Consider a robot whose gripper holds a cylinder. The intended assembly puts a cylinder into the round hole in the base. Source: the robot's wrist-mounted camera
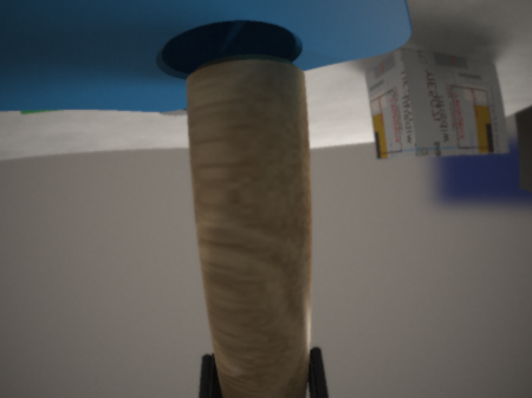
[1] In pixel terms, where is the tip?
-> (245, 72)
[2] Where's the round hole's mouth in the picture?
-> (229, 57)
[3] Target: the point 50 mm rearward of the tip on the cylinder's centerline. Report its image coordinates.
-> (256, 265)
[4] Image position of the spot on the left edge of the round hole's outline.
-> (164, 67)
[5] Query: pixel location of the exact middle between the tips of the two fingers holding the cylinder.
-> (262, 360)
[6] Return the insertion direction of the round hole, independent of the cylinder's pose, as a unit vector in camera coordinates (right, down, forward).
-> [-0.11, -0.99, -0.12]
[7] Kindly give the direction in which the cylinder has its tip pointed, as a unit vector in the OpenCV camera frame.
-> [-0.06, -0.98, -0.16]
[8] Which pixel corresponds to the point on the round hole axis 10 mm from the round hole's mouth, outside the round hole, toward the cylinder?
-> (233, 98)
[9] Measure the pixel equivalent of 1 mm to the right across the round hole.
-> 4.5
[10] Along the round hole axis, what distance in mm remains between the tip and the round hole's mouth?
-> 1.0 mm
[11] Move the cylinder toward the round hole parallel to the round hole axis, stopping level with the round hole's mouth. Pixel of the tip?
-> (244, 68)
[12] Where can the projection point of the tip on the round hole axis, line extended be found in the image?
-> (230, 61)
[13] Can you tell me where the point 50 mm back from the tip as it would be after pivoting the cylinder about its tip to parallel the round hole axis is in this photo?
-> (266, 268)
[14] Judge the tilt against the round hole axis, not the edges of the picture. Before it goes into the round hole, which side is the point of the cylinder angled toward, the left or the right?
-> It's angled toward the right.
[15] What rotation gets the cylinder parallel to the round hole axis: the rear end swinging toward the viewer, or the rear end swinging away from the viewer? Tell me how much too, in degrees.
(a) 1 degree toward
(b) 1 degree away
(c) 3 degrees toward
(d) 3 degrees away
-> c
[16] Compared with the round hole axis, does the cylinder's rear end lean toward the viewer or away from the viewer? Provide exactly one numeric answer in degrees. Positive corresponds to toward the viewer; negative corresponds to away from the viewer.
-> -3
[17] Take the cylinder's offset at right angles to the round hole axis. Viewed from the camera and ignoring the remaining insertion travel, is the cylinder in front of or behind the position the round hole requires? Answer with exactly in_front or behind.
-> behind
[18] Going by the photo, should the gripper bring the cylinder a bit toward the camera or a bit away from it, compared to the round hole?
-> A bit toward the camera, 8.2 mm.
